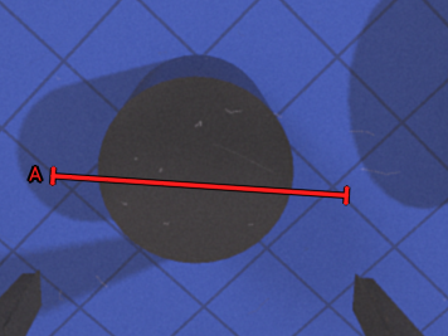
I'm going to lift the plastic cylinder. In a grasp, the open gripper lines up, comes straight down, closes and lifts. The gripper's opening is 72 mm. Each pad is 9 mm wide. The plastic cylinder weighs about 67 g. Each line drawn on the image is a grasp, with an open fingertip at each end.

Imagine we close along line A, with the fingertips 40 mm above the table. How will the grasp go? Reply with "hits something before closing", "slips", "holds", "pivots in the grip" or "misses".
holds
